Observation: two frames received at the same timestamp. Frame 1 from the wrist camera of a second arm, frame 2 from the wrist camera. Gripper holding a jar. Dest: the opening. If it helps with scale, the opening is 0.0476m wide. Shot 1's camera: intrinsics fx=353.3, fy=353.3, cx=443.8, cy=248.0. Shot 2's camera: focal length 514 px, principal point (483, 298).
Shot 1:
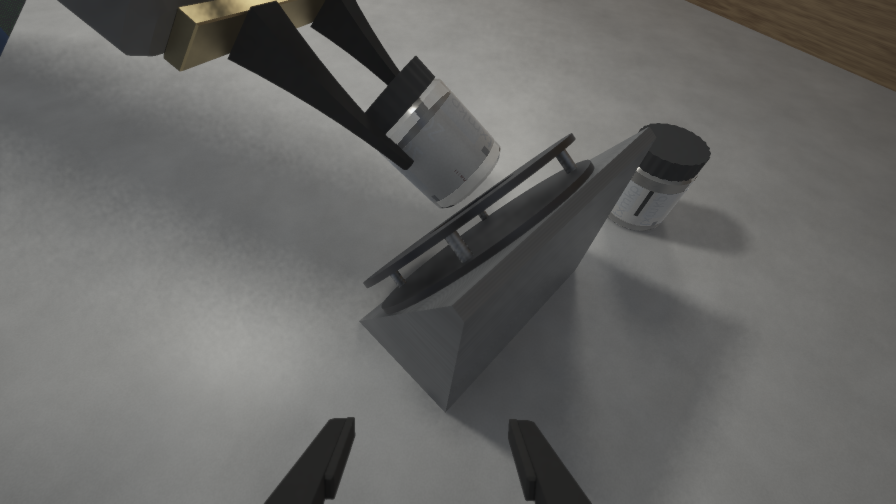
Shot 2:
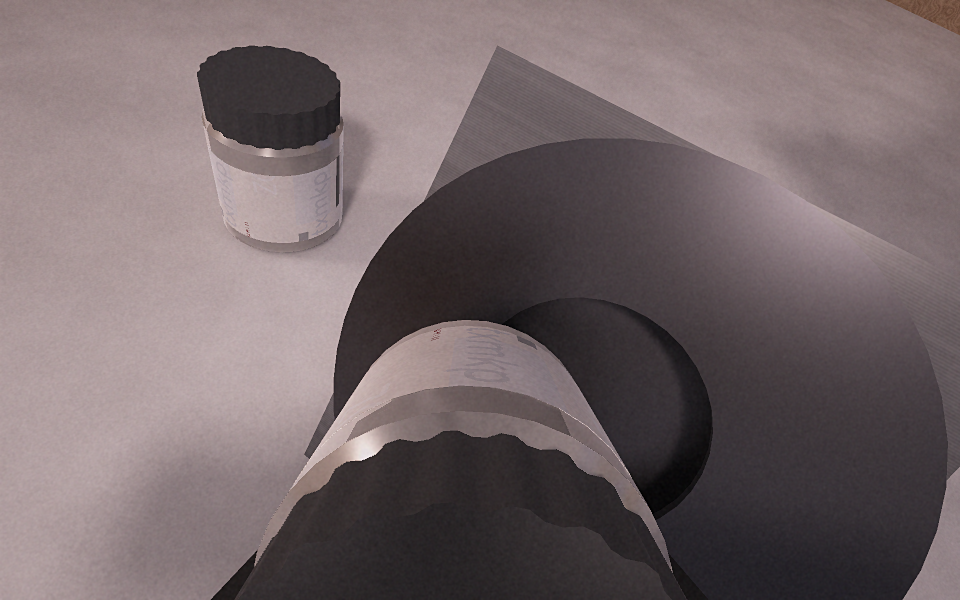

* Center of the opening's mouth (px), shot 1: (470, 204)
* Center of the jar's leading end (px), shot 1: (469, 178)
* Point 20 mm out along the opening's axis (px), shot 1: (446, 169)
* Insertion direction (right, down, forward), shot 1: [0.58, 0.81, 0.08]
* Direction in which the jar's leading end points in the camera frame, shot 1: [0.70, 0.62, 0.36]
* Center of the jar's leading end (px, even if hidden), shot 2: (468, 432)
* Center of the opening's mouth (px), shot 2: (579, 418)
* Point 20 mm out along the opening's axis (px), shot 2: (559, 463)
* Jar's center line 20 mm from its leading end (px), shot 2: (466, 489)
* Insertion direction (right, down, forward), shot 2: [0.33, -0.15, 0.93]
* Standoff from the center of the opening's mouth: 10.8 mm
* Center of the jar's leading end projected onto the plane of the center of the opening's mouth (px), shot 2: (486, 412)
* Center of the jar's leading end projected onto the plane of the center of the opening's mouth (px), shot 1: (481, 195)

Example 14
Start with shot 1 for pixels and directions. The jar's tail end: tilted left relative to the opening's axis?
Yes

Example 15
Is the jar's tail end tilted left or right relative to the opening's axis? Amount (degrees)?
9.2° left

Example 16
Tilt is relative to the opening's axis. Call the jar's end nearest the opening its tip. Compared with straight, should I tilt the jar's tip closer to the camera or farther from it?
Closer to the camera.

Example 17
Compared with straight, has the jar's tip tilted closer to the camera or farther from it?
Farther from the camera.

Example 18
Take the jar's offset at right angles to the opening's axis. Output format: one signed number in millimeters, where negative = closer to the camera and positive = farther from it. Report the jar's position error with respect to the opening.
17.9

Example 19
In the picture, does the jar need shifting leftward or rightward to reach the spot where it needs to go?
It needs shifting leftward.

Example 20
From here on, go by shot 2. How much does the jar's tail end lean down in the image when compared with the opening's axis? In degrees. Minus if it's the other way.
0.9

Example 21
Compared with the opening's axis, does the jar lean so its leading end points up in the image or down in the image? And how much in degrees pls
0.9° up
